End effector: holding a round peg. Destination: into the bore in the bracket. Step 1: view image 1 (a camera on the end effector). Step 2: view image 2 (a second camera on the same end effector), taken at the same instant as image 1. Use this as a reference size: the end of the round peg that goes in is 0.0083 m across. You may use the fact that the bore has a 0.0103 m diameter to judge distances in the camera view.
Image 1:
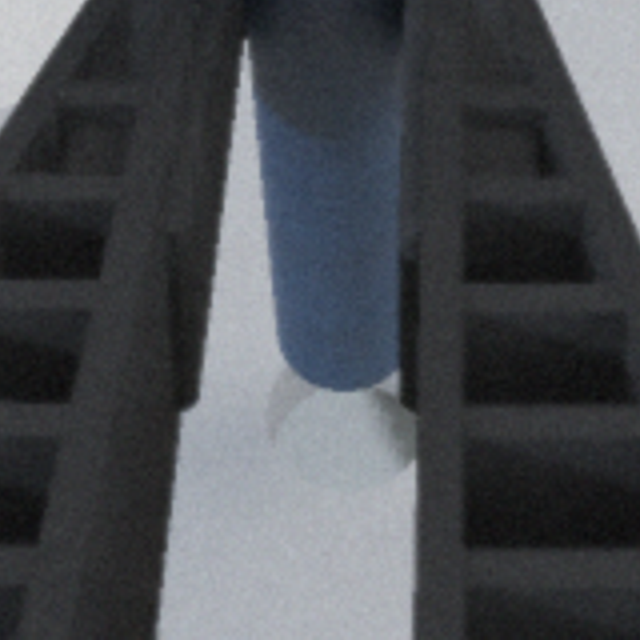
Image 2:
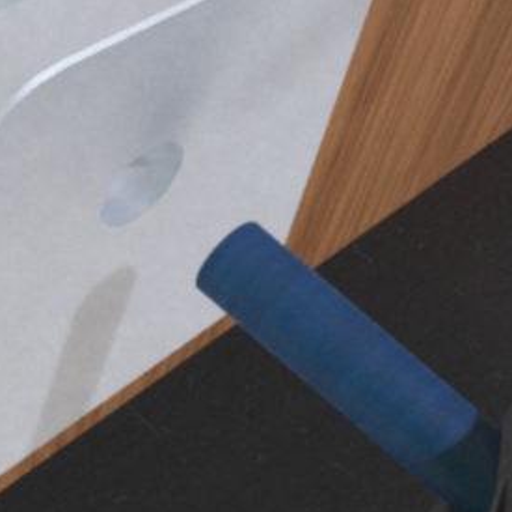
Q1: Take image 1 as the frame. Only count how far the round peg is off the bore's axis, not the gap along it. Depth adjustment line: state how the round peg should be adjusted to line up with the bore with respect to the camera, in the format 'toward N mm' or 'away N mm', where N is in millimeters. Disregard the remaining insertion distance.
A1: toward 1 mm
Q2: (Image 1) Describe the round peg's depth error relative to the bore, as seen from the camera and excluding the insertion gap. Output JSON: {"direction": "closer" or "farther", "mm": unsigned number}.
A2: {"direction": "farther", "mm": 1}
